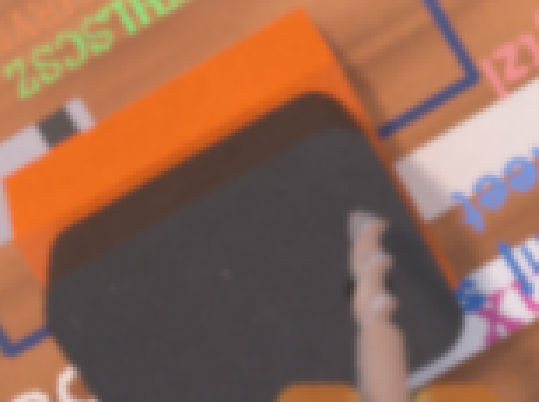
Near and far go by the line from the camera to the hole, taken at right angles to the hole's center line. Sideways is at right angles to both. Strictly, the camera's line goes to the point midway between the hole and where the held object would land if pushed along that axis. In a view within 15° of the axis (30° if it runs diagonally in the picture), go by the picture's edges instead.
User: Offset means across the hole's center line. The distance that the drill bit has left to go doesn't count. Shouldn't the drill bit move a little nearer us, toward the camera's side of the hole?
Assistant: No
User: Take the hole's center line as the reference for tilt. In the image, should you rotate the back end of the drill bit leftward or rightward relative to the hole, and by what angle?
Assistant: Rightward, 8°
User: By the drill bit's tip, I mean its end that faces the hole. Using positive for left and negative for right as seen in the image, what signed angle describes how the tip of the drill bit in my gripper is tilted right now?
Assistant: -8°
